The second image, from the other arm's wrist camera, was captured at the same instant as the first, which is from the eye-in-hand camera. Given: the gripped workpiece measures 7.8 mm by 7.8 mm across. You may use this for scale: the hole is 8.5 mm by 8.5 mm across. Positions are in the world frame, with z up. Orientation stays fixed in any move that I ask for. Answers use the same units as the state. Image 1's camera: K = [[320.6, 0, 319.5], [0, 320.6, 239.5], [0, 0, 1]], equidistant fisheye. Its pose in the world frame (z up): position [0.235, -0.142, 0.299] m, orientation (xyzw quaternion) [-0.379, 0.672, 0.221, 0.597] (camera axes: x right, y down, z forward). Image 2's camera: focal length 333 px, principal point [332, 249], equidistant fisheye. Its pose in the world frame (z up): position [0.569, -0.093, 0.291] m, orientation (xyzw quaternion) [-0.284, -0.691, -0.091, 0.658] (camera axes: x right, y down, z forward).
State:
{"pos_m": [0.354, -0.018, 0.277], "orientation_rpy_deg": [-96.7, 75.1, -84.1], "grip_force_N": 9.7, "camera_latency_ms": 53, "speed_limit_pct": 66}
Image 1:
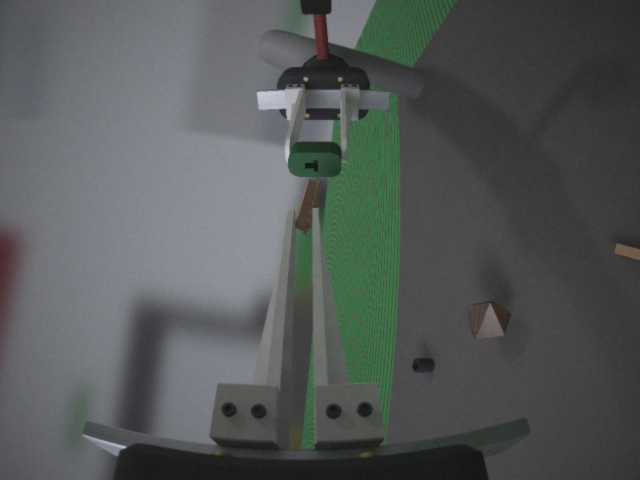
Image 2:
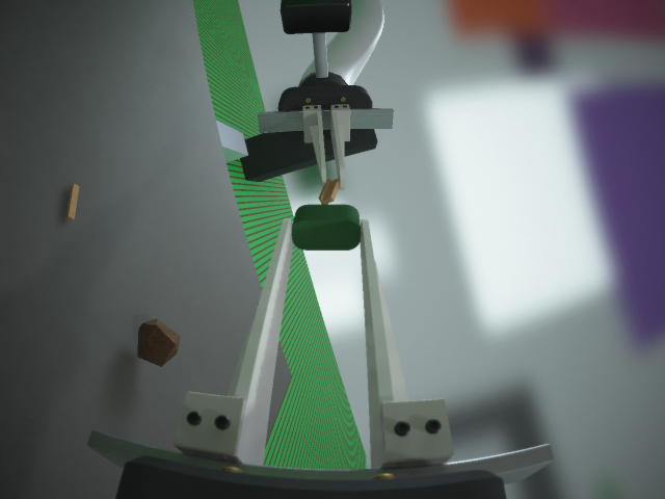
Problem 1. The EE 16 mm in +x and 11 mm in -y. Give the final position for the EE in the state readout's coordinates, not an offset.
[0.370, -0.029, 0.277]
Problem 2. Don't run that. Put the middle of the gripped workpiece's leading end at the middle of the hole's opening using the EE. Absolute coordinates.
[0.375, -0.015, 0.278]
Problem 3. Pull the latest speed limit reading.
66%
